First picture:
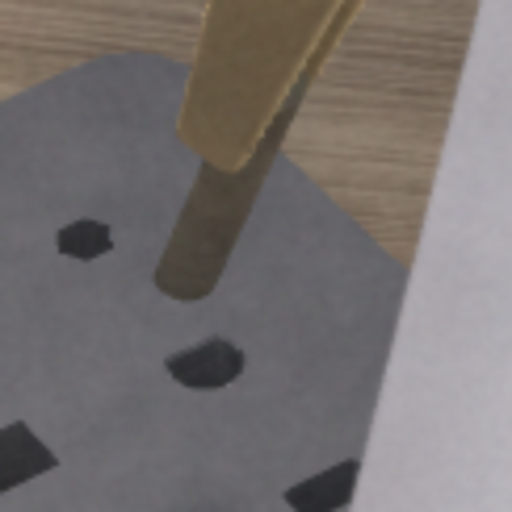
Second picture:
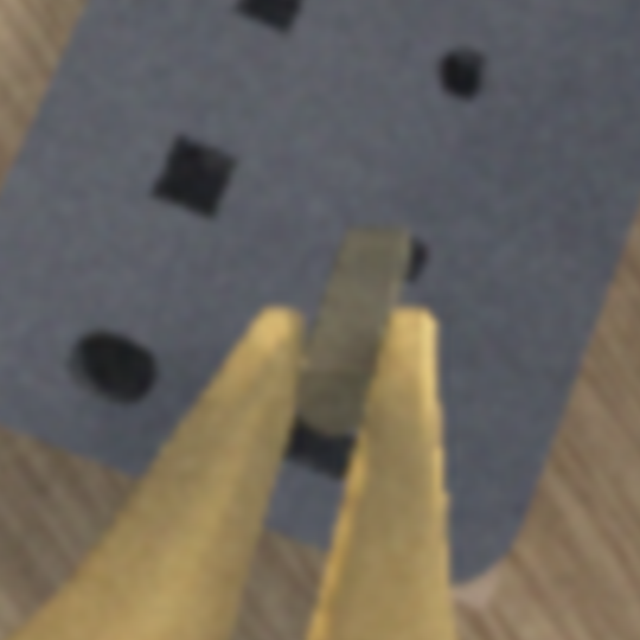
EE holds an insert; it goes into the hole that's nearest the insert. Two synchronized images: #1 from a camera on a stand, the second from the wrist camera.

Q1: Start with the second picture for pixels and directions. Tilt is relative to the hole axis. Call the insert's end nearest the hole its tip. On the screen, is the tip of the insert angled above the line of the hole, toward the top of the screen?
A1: Yes

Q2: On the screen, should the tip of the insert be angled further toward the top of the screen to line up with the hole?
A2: No

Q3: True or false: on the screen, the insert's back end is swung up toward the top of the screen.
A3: False

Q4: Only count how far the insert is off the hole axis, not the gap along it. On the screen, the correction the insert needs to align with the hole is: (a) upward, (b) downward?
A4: (b) downward

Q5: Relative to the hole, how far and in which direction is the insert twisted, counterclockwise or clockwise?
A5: It's twisted 22° counterclockwise.

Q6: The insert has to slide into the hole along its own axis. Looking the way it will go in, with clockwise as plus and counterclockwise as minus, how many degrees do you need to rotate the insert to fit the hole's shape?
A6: +22°

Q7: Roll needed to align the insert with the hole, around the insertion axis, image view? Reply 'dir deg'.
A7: cw 22

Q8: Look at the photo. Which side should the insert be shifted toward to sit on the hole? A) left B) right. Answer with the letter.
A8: B

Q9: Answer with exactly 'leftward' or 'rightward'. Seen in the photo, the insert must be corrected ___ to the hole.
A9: rightward

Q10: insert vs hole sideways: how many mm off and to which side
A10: 2.9 mm, left

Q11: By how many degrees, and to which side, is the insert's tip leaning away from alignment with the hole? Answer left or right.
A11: 6 degrees, right
